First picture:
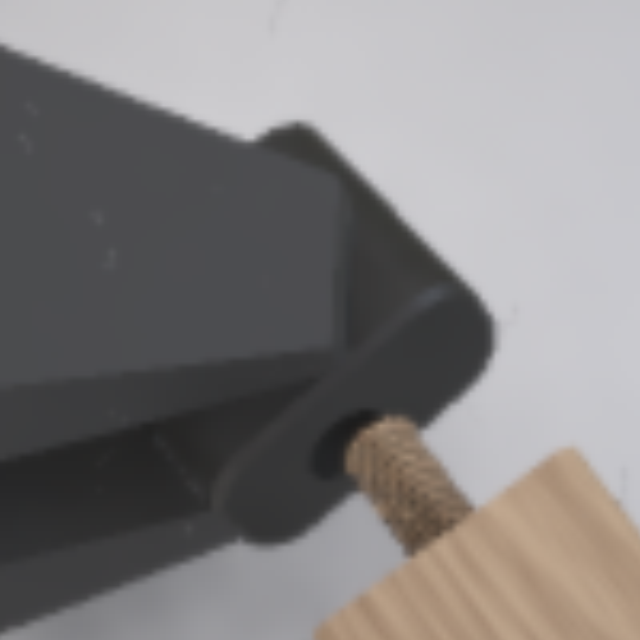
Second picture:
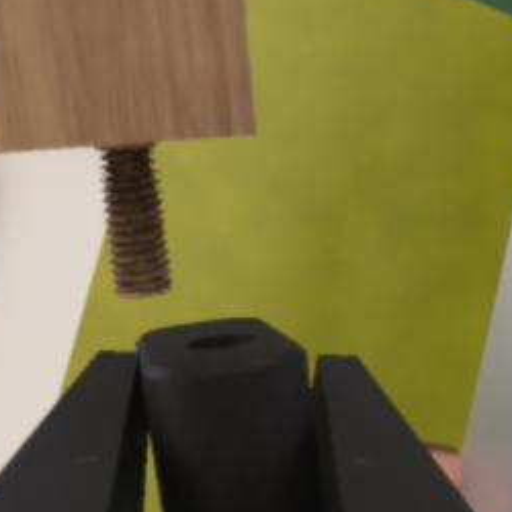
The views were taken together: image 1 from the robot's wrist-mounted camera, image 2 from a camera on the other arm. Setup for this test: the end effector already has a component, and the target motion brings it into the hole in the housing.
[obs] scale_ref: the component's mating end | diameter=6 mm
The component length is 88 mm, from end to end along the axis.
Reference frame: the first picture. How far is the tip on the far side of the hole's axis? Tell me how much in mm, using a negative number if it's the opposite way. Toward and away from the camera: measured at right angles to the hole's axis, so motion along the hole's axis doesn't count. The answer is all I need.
-6.8
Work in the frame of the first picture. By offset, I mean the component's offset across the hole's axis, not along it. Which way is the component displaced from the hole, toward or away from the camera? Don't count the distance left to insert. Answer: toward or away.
toward
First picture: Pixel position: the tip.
(377, 444)
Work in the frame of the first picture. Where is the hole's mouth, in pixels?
(346, 444)
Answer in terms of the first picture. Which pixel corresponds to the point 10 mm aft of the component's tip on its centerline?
(450, 545)
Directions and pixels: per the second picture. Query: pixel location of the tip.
(143, 291)
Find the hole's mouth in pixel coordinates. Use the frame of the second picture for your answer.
(220, 341)
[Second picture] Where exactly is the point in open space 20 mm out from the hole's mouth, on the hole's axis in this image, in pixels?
(194, 134)
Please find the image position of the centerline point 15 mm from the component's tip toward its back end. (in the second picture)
(124, 133)
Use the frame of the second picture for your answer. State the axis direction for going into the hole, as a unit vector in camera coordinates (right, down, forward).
[0.11, 0.97, 0.22]
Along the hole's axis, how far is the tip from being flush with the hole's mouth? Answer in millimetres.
5.8 mm
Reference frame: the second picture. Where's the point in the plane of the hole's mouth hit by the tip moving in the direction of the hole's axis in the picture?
(152, 348)
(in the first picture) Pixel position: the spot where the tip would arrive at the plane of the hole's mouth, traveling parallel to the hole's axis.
(332, 394)
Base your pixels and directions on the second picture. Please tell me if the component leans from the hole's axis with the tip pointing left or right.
left
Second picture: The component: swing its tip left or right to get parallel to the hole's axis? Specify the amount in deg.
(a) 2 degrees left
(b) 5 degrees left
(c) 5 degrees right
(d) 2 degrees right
d
